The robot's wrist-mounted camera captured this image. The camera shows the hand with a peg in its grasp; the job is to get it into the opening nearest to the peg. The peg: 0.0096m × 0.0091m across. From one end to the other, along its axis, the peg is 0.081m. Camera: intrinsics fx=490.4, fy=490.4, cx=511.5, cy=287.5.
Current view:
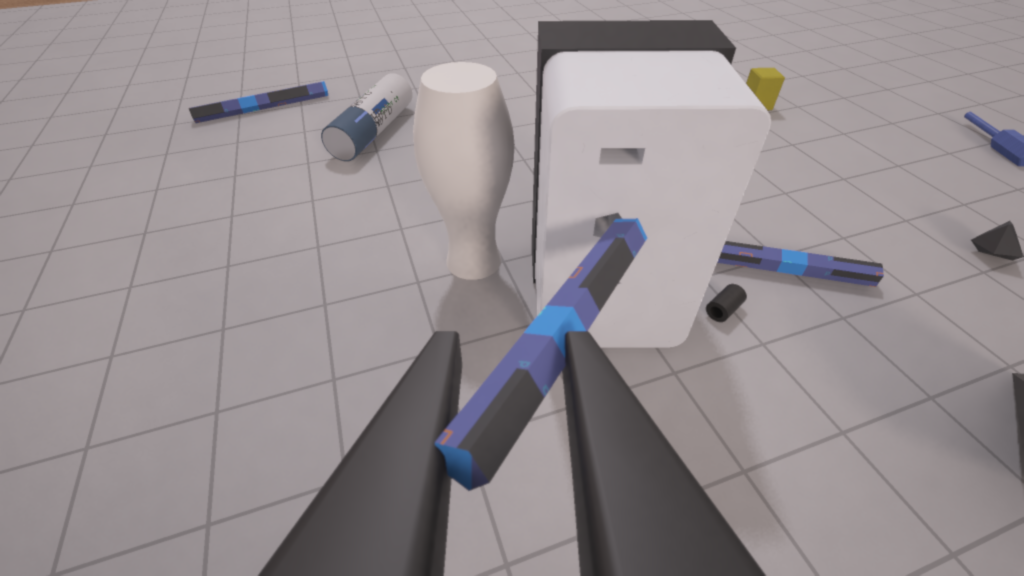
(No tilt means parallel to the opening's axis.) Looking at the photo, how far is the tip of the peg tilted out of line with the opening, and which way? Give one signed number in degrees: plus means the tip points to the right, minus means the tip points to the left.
23°
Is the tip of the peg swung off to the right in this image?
Yes.
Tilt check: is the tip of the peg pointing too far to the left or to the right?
right
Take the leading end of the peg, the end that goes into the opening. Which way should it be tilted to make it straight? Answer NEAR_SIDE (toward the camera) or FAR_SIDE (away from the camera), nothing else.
NEAR_SIDE
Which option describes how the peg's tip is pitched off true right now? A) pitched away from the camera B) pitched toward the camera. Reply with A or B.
A
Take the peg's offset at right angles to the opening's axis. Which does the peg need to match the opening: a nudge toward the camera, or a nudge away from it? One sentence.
It needs a nudge away from the camera.
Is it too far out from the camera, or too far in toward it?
Too far in toward the camera, 2.5 mm.
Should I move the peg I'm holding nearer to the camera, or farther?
I should move it farther.
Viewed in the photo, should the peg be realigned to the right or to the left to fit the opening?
Left
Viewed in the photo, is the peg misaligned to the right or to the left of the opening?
Right
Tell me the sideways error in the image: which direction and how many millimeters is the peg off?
Right, 4.6 mm
